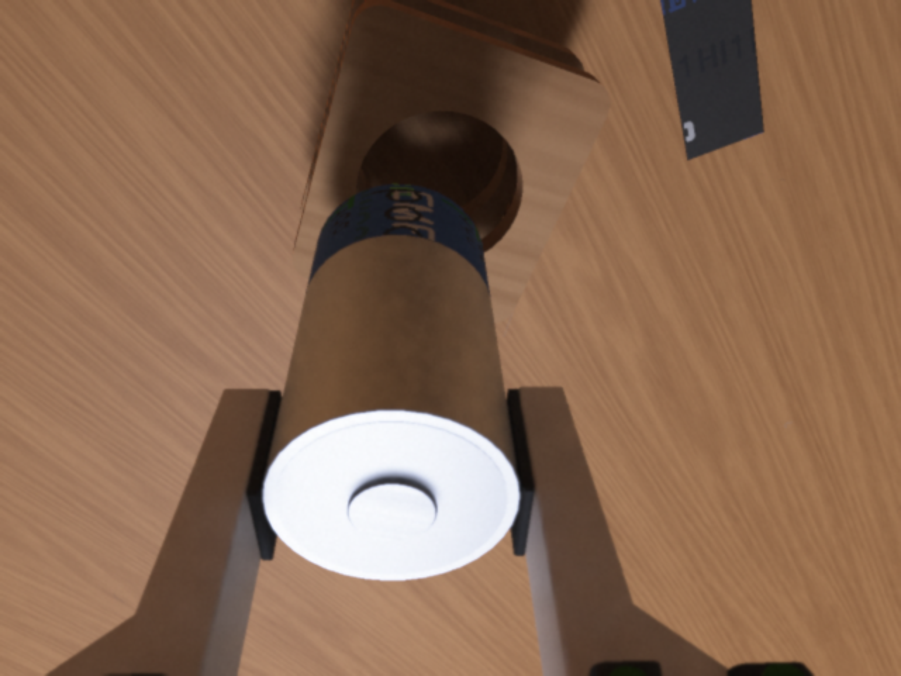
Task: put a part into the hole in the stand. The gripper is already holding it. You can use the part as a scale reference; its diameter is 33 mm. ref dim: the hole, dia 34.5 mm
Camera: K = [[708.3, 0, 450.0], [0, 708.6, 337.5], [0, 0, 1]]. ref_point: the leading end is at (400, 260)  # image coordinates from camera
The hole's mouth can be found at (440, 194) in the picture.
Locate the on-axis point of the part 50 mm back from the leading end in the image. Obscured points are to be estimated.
(394, 444)
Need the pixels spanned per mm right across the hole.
4.8
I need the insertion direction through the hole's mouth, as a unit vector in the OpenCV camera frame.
[-0.10, -0.59, 0.80]
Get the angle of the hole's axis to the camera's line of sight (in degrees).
25 degrees
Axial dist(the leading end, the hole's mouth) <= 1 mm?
No
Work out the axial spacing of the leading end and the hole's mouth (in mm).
13 mm
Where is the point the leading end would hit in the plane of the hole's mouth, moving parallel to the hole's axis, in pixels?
(398, 230)
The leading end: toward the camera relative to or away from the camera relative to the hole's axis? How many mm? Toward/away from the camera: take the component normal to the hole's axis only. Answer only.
Away, 7 mm
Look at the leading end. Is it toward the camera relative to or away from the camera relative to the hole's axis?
Away
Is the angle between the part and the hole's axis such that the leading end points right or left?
Right
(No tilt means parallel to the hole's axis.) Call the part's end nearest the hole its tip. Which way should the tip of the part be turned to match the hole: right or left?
Left
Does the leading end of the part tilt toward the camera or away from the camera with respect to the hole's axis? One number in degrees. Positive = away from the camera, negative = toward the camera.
-1
